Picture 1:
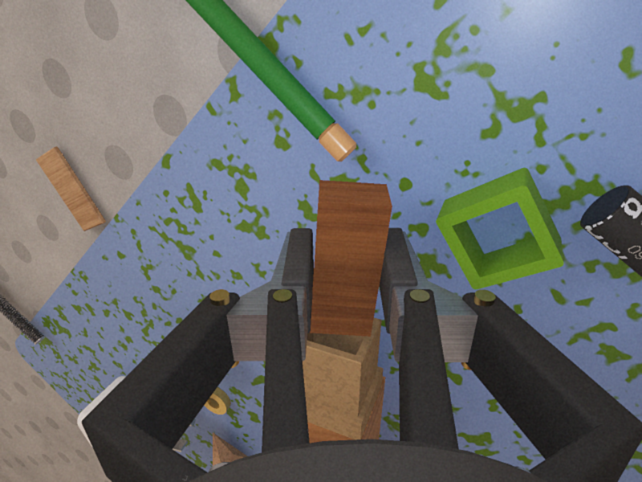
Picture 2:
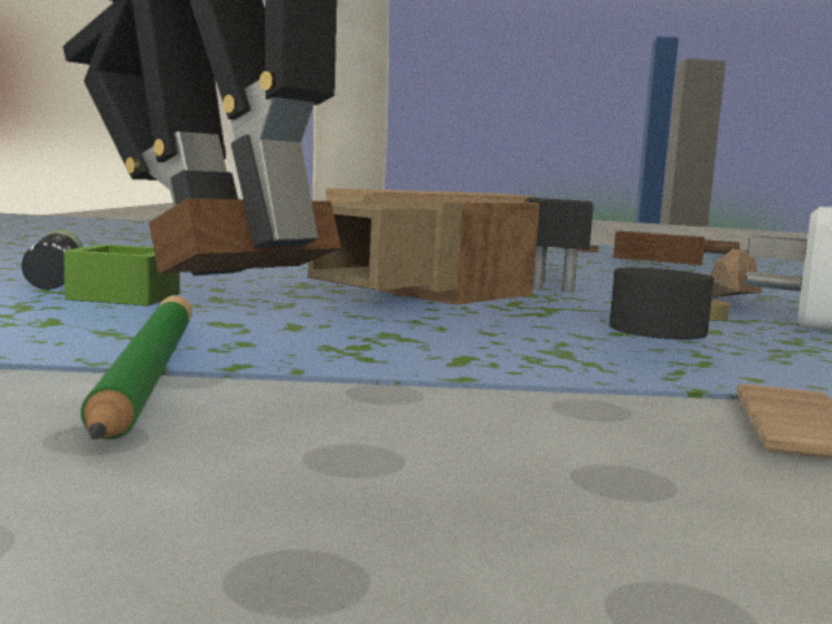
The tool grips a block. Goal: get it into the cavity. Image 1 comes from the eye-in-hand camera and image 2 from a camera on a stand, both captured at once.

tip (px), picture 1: [339, 319]
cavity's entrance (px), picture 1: [332, 328]
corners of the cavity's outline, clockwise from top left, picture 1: [312, 305], [372, 321], [355, 355], [291, 335]
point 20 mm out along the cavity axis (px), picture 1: [333, 282]
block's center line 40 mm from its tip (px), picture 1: [351, 215]
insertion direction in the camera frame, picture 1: [0.01, 0.86, 0.51]
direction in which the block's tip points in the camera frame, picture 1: [-0.05, 0.84, 0.53]
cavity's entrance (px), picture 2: [341, 244]
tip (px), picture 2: [314, 234]
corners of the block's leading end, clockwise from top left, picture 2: [290, 221], [330, 200], [341, 248], [299, 266]
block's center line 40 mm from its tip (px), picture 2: [197, 236]
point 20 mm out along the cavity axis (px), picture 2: [291, 246]
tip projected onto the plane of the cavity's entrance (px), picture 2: [333, 233]
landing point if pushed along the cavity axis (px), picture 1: [339, 336]
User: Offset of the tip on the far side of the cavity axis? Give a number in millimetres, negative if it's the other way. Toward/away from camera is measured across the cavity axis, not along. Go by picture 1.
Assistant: -4.1
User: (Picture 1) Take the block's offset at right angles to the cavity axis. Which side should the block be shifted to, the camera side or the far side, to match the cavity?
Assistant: The far side, 4.1 mm.
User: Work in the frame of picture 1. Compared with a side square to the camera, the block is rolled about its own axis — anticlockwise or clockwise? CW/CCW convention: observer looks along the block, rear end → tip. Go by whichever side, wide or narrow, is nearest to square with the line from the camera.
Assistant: anticlockwise
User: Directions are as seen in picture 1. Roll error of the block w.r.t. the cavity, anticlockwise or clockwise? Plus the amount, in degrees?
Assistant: anticlockwise, 22°
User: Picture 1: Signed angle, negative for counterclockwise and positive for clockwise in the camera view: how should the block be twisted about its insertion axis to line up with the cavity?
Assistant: 22°
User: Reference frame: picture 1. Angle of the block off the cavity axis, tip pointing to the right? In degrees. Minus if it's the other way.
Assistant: -4
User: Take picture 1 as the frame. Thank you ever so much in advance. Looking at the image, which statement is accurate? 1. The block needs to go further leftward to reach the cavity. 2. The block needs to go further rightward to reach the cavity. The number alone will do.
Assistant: 1
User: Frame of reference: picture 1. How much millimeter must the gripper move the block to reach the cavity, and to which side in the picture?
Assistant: 2.4 mm to the left
